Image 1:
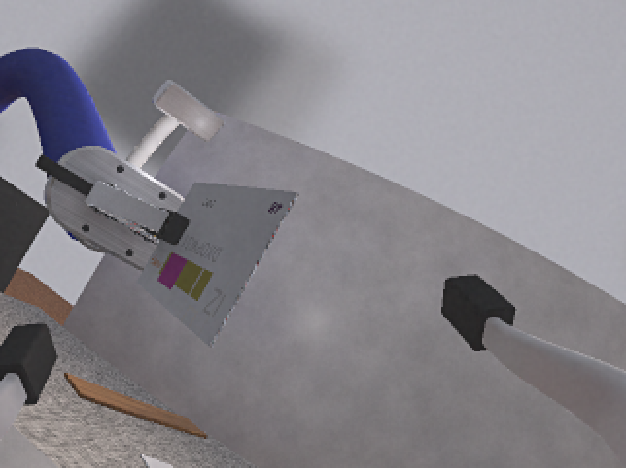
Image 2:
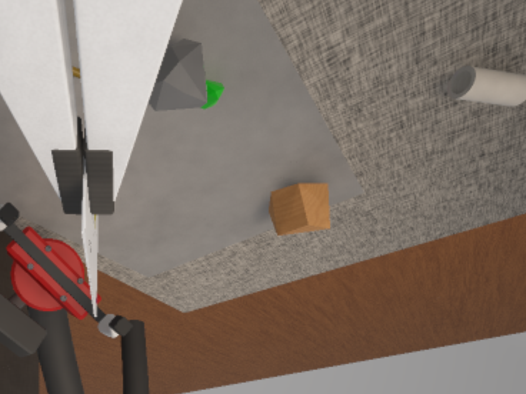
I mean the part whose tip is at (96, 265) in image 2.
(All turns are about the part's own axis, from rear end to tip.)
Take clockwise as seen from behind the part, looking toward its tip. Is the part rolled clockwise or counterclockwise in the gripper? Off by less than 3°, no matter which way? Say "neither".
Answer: neither

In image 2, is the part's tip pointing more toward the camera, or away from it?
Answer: away
